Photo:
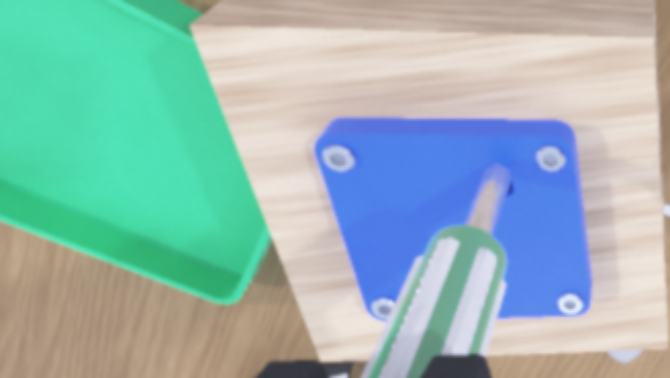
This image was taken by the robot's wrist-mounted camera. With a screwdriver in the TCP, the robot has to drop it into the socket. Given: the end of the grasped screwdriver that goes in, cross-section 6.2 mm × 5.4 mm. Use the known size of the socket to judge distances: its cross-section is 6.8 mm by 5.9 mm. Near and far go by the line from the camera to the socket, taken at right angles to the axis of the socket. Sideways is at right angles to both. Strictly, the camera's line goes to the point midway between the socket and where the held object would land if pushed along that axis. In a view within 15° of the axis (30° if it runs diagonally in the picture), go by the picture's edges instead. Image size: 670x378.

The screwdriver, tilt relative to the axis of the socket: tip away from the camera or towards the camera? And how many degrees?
Away, 1.0°

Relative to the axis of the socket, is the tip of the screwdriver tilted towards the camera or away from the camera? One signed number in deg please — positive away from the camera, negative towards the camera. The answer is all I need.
1.0

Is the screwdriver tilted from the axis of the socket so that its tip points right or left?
Right

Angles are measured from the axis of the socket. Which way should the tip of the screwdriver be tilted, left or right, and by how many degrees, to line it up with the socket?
Left, 1.7 degrees

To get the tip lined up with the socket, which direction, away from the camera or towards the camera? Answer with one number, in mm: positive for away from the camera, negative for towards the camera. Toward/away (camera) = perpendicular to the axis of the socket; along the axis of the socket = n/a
5.7

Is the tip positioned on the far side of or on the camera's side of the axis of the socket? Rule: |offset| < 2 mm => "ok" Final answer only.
Camera's side
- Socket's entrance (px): [501, 186]
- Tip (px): [498, 174]
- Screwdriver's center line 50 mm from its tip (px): [458, 282]
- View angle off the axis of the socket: 29.3°
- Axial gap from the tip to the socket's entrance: 4.4 mm
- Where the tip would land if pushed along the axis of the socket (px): [501, 166]
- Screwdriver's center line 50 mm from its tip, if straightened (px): [465, 288]
